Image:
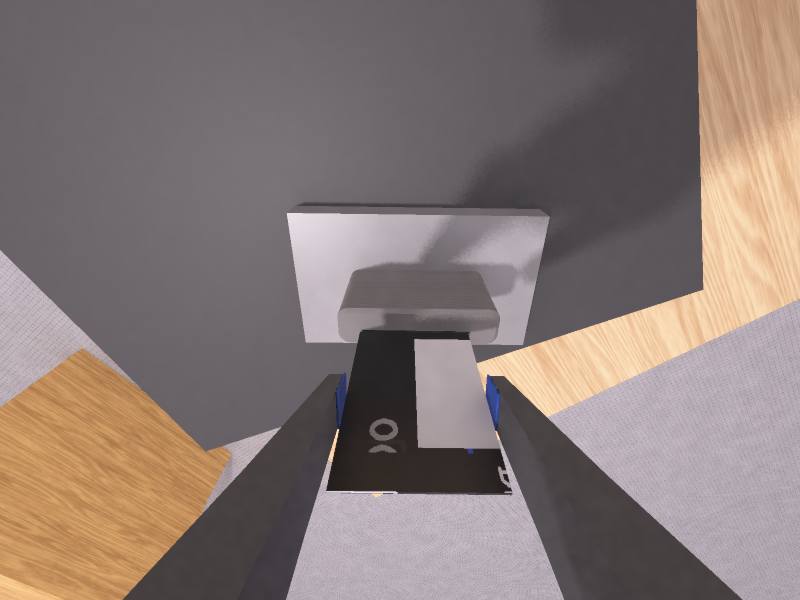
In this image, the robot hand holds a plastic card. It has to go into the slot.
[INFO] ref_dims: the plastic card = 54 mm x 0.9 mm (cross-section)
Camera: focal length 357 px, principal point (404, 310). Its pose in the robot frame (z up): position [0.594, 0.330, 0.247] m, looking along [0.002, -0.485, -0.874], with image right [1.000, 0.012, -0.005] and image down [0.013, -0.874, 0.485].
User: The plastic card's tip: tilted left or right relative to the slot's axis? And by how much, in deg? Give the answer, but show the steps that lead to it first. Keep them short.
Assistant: Tip at (414, 332)
50 mm back along its center line: (416, 404)
If it were straight, that would be at (416, 404)
The difference has a component of 0.0 px right
At about 2.65 px/mm, that's 0.0 / 2.65 = 0.0 mm
Its tail end leans asin(0.0 / 50) = 0° that way
Final answer: 0°
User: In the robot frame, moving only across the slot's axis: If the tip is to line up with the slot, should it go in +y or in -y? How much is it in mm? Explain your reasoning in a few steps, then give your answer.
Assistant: Move right ≈ 1.2 mm, along [1.00, 0.06, 0.00]
Move away from the camera ≈ 0.8 mm, along [0.06, -1.00, 0.00]
y: 1.2 × 0.06 + 0.8 × -1.0 = -0.7 mm
Final answer: -y, 0.7 mm
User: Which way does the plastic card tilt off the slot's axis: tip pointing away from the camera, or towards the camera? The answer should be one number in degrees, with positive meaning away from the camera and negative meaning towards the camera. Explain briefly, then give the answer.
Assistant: Tip at (414, 332)
50 mm back along its center line: (416, 404)
If it were straight, that would be at (416, 404)
The difference has a component of 0.0 px away from the camera
At about 1.98 px/mm, that's 0.0 / 1.98 = 0.0 mm
Its tail end leans asin(0.0 / 50) = 0° that way
Final answer: 0
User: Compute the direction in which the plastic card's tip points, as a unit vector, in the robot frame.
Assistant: [0.00, 0.00, -1.00]
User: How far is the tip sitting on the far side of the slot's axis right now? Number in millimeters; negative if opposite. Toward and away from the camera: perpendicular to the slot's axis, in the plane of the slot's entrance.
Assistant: -0.8
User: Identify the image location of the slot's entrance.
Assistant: (416, 332)
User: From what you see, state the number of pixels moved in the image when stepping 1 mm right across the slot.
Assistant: 2.0
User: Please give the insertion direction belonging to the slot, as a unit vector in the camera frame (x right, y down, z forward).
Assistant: [0.00, -0.49, 0.87]
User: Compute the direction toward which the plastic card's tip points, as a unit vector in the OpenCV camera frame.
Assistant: [0.00, -0.49, 0.87]
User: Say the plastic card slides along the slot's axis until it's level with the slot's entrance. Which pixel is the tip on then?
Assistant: (413, 331)
